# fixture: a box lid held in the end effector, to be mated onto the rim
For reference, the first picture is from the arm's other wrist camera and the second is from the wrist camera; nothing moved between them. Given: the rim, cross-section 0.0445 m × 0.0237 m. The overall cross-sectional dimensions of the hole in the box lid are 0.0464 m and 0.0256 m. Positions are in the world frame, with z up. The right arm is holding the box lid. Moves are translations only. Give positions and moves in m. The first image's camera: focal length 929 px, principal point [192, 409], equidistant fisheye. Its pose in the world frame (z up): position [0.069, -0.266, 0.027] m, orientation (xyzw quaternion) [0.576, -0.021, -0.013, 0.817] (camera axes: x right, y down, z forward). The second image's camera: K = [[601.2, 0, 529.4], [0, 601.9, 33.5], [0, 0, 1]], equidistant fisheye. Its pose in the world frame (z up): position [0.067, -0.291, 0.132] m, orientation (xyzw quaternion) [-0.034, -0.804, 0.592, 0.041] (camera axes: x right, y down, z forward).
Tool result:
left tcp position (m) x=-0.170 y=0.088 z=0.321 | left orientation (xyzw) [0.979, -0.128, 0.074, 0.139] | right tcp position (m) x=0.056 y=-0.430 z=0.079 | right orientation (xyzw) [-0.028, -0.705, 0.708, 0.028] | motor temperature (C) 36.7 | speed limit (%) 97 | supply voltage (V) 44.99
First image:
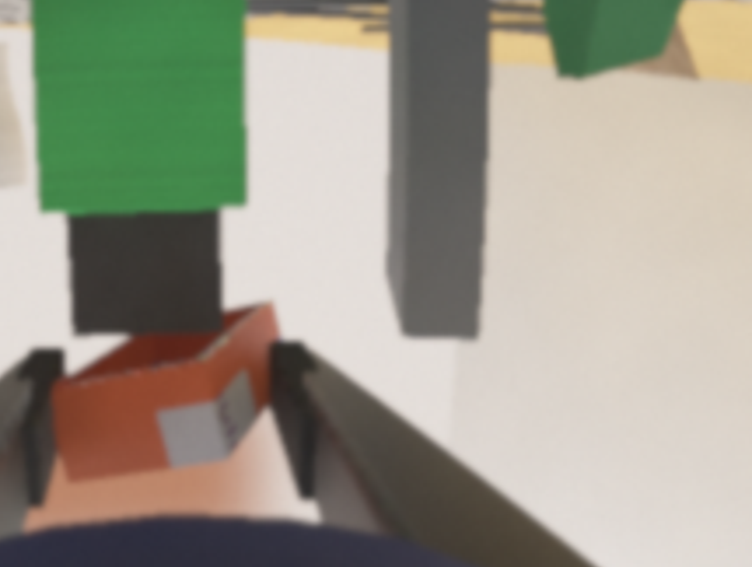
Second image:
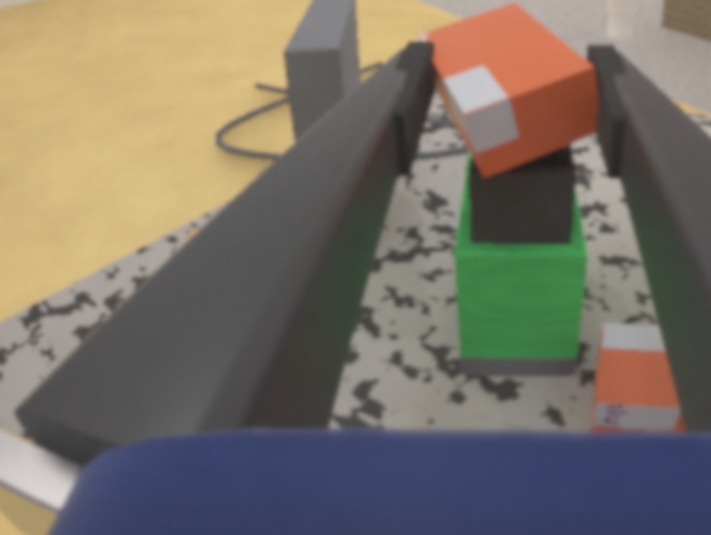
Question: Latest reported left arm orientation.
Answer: [0.979, -0.128, 0.074, 0.139]
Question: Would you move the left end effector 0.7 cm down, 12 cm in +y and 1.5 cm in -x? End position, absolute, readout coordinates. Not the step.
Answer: x=-0.185 y=0.208 z=0.314
